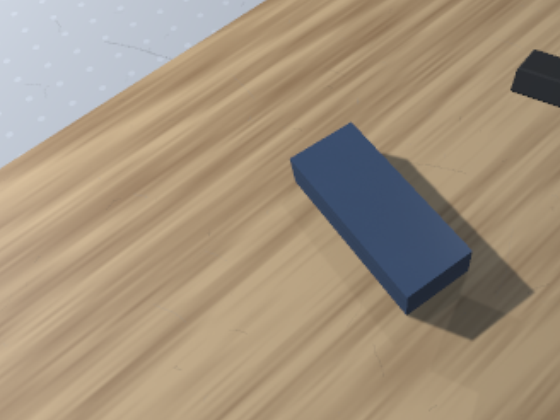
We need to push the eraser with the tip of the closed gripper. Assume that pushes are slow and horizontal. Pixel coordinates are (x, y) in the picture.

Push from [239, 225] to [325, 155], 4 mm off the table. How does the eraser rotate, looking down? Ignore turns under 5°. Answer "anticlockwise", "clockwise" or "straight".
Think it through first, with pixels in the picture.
In the picture, it goes mostly right.
The center of mass is at [377, 213].
The push's line passes above the center of mass.
Pushing right, above the center of mass, turns it clockwise.
Answer: clockwise
